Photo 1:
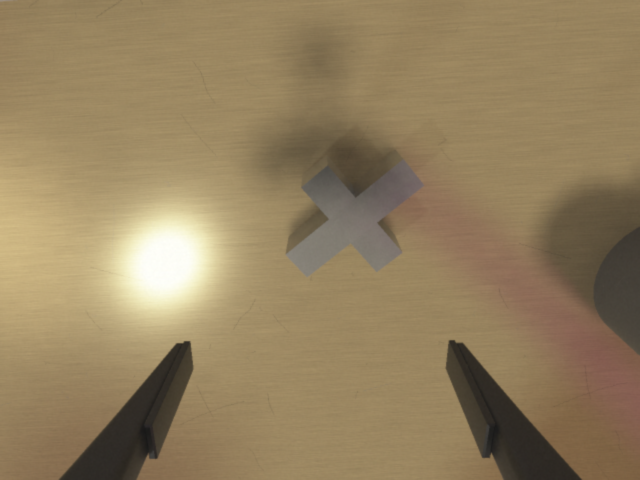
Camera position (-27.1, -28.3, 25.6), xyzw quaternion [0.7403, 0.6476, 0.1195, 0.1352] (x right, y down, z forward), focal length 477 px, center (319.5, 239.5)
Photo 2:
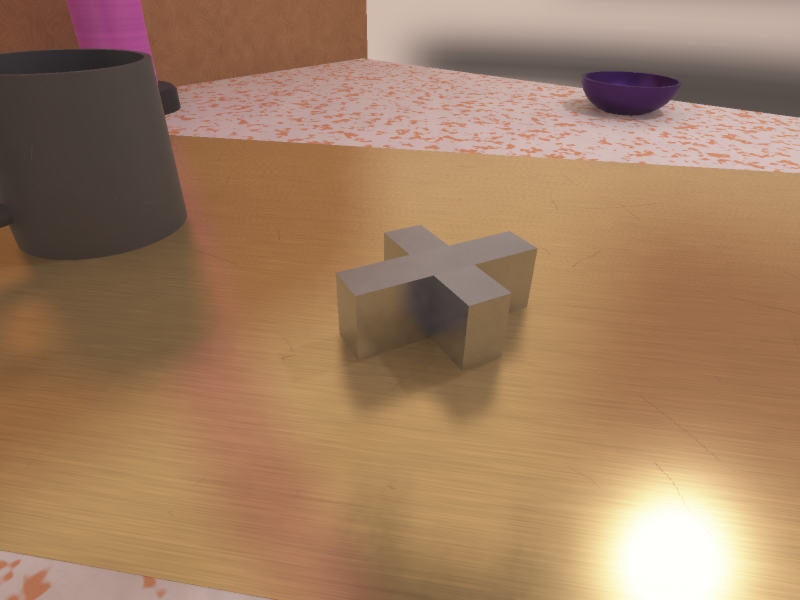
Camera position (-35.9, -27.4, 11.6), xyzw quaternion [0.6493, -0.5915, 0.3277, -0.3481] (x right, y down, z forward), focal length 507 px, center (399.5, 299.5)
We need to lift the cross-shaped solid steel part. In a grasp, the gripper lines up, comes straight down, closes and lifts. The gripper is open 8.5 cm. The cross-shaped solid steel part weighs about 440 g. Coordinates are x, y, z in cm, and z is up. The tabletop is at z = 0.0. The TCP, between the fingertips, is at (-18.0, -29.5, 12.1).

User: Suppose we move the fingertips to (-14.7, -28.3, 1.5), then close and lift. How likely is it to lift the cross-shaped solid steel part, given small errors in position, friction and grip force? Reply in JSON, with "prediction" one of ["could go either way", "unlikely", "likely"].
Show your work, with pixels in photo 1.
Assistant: Open fingertips: (273, 291) and (423, 291)
Their height above the table: 1.5 cm
Way in: clear.
Between the pads: nothing. They close 0.9 cm to the side of it.
Answer: {"prediction": "unlikely"}
